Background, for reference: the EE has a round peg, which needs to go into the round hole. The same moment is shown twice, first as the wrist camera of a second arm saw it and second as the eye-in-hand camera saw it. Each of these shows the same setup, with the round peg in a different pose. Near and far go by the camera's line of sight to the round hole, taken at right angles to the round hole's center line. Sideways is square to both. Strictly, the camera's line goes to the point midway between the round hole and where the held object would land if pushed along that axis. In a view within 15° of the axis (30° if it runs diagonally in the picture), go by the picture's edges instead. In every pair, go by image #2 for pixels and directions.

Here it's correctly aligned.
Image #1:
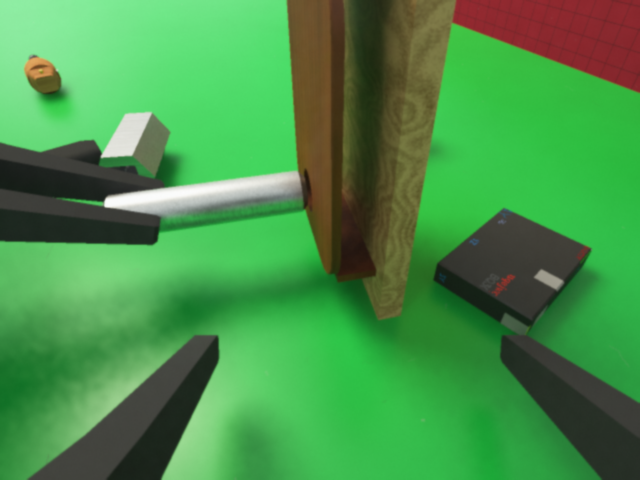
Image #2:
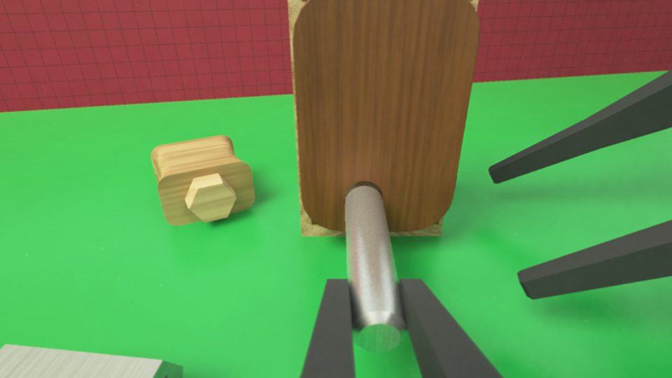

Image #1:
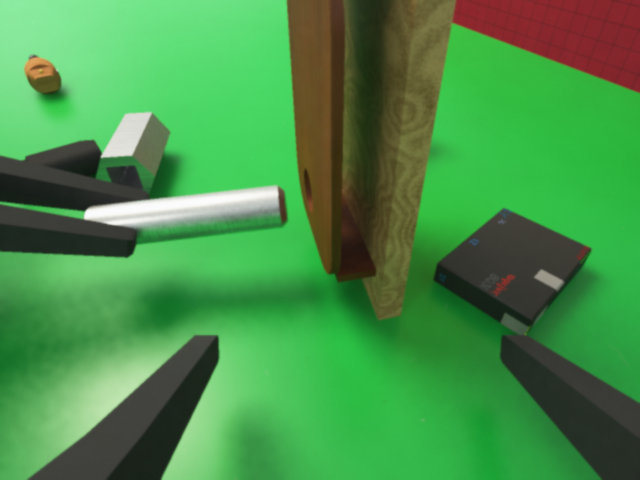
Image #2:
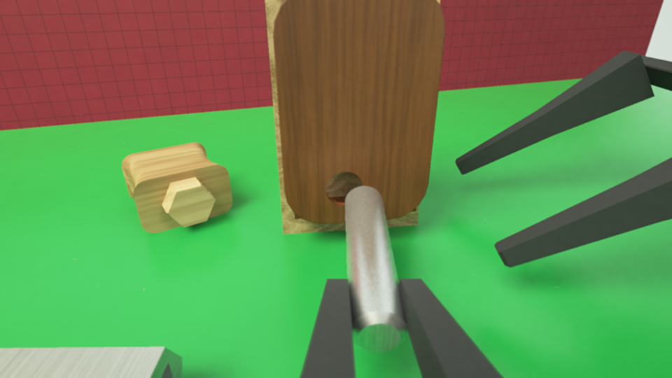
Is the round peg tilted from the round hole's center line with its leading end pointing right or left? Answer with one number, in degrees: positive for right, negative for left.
7

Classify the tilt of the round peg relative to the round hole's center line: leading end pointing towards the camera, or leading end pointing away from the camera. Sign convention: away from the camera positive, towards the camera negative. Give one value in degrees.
-1

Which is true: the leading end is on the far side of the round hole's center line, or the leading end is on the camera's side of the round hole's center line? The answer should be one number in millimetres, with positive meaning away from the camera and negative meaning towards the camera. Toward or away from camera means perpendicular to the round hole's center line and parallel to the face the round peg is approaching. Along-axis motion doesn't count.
2.6

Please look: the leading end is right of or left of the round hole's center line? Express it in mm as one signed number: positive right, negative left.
5.8

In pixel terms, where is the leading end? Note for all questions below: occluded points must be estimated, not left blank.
(363, 199)

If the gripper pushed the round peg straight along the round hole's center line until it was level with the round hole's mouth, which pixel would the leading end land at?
(359, 189)

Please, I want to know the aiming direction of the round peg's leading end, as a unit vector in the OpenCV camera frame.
[0.00, -0.49, 0.87]

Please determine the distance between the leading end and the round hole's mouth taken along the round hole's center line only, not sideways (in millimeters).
8.9 mm

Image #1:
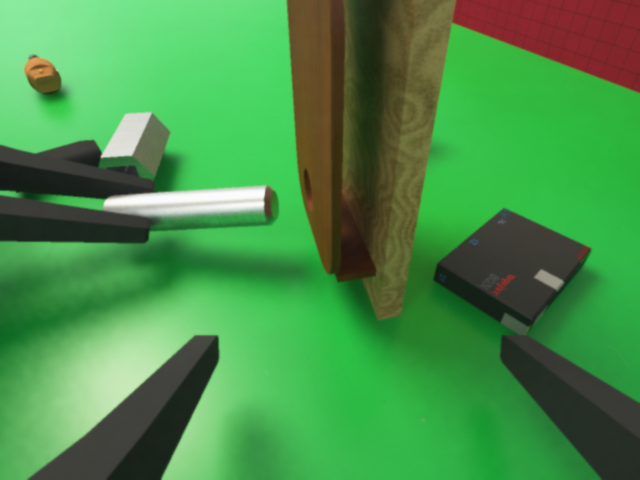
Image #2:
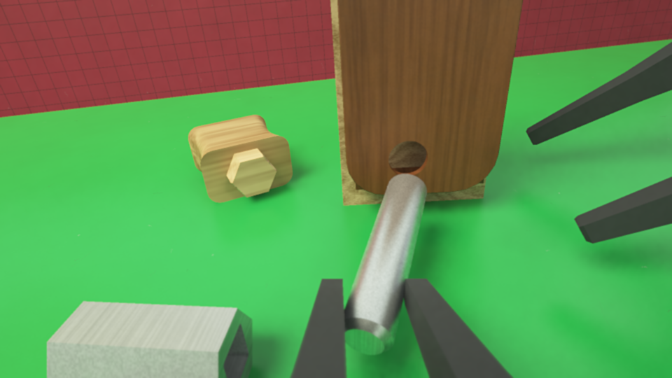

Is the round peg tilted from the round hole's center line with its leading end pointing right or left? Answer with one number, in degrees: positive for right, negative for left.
20

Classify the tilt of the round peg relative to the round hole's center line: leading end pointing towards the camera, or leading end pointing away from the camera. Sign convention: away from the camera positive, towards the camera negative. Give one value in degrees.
-2

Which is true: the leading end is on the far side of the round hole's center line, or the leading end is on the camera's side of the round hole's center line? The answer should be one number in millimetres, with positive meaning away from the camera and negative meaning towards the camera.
4.9

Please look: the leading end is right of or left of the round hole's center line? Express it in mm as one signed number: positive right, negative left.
-3.5

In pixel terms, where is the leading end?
(408, 186)

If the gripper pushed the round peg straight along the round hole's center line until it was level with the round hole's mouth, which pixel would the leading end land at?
(403, 172)

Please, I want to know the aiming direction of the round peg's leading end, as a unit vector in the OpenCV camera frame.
[0.31, -0.60, 0.74]

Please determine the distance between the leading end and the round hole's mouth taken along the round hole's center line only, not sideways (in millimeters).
12.2 mm
